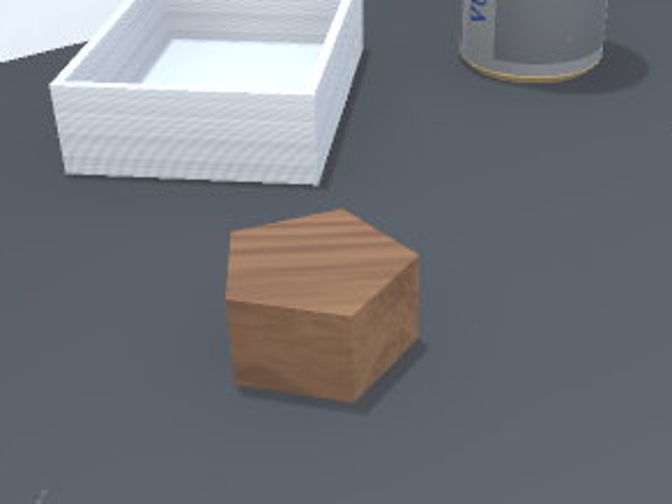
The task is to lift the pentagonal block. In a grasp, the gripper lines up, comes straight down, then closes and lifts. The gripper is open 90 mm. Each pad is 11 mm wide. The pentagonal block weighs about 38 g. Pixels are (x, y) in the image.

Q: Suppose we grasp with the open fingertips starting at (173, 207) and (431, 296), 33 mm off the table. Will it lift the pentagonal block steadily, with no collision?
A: No.
